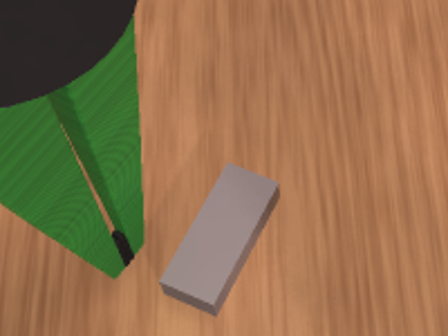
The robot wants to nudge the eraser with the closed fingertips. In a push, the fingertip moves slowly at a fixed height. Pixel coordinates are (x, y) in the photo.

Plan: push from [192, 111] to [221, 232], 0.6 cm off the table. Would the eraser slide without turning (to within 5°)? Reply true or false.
false
